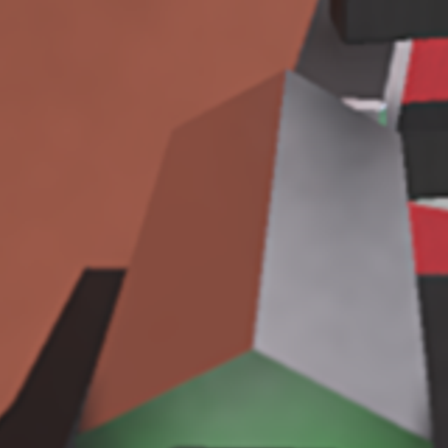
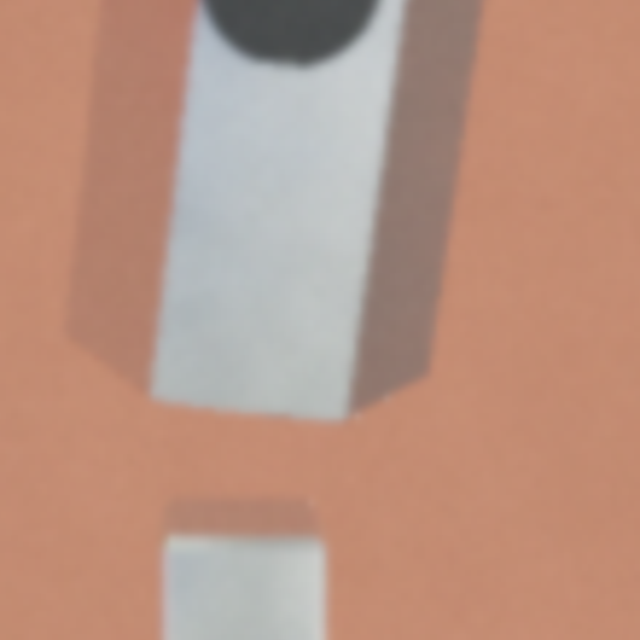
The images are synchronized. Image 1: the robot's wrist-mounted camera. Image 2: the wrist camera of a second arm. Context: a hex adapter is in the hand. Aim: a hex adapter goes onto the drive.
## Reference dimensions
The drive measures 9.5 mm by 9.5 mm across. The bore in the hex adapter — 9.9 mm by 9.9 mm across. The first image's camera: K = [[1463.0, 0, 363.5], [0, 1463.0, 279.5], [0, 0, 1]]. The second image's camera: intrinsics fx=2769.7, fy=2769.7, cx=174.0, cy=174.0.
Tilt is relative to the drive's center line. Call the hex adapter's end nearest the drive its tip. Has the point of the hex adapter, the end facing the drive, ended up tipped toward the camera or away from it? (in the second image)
Away from it

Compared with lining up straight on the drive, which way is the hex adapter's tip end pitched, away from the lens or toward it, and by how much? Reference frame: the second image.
Away from the lens, 6°

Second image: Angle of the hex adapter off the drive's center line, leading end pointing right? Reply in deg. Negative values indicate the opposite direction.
-7

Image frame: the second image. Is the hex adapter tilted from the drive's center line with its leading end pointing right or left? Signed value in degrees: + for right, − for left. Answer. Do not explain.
-7

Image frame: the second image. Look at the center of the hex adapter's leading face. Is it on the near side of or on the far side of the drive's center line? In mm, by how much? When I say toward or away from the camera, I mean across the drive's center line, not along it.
2.9 mm to the far side

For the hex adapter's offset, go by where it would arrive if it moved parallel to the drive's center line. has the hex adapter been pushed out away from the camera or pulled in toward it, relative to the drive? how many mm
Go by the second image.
pushed out away from the camera, 2.9 mm
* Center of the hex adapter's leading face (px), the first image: (286, 191)
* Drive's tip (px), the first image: (332, 149)
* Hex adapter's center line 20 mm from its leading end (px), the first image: (276, 294)
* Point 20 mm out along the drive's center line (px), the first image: (302, 264)
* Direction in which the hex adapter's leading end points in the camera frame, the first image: [-0.01, -0.43, 0.90]
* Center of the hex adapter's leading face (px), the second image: (246, 359)
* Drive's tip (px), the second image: (241, 517)
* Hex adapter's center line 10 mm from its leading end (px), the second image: (266, 199)
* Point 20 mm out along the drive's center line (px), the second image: (242, 183)
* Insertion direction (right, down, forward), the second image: [0.00, 0.99, 0.16]
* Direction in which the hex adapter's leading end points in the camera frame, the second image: [-0.11, 0.96, 0.26]
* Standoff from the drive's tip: 8.9 mm
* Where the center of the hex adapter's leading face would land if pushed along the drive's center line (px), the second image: (245, 503)
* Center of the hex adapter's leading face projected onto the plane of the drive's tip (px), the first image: (300, 144)

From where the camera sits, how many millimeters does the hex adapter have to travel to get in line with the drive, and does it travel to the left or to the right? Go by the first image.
2.9 mm, to the right

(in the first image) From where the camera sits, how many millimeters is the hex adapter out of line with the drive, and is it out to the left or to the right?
2.9 mm, to the left
